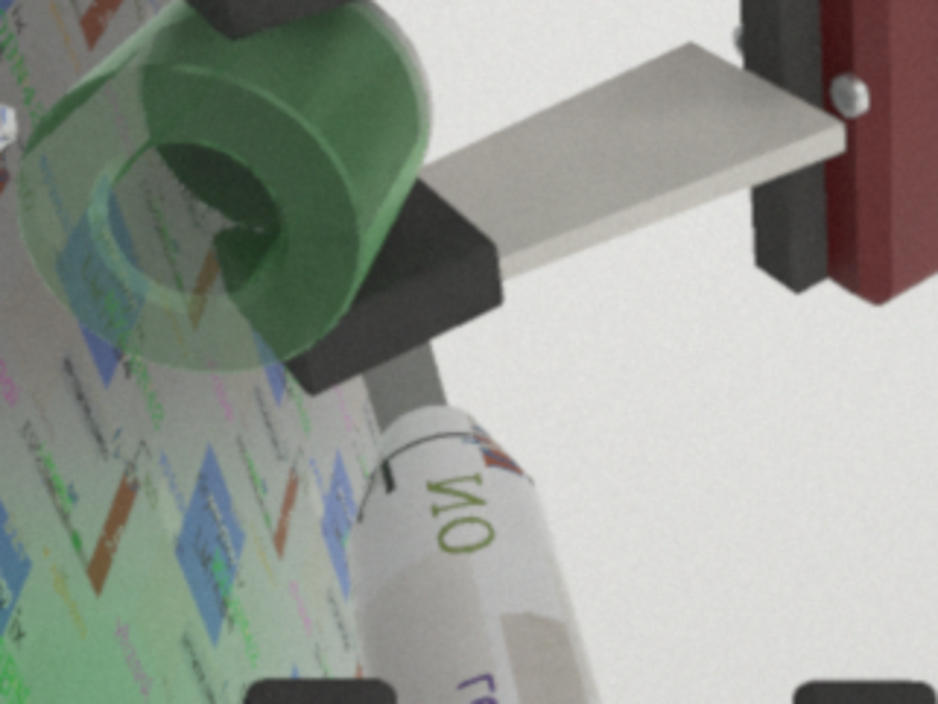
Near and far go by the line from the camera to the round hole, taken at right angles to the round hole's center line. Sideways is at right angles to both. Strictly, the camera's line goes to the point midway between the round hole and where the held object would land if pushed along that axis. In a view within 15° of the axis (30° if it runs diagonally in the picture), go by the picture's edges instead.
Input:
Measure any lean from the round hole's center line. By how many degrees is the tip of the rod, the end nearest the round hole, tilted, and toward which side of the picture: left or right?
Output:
24° to the left
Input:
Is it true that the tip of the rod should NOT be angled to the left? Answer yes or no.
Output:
yes
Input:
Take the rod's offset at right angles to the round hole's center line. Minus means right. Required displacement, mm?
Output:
24.1 mm
